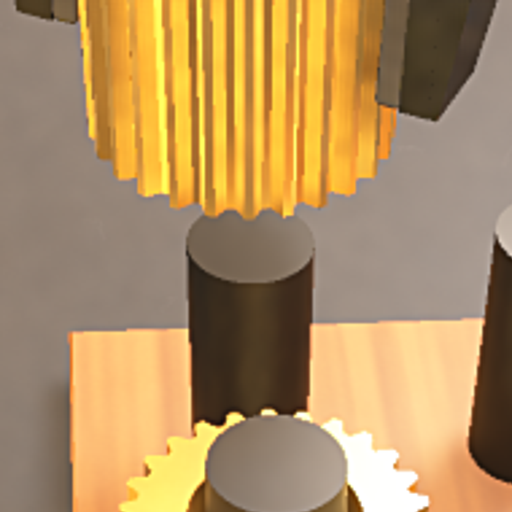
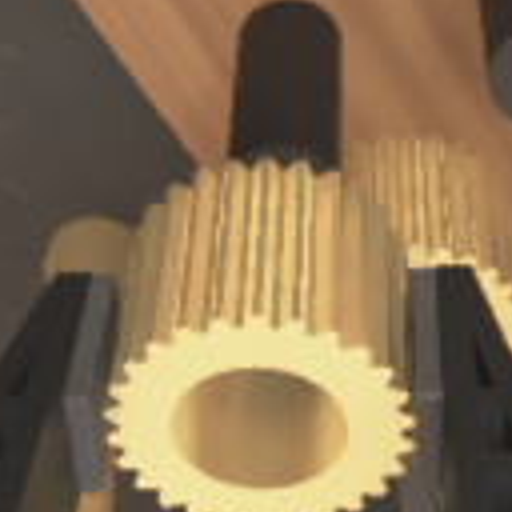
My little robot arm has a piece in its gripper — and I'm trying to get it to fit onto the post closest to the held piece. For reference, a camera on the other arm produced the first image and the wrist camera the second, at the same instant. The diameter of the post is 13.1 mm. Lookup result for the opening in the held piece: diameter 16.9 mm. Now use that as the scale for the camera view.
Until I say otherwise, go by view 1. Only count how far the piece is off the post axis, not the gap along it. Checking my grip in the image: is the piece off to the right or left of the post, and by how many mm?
Left, 0.8 mm

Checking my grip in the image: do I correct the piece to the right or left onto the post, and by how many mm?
Right, 0.8 mm

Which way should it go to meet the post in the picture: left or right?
Right

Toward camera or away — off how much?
0.7 mm away from the camera.
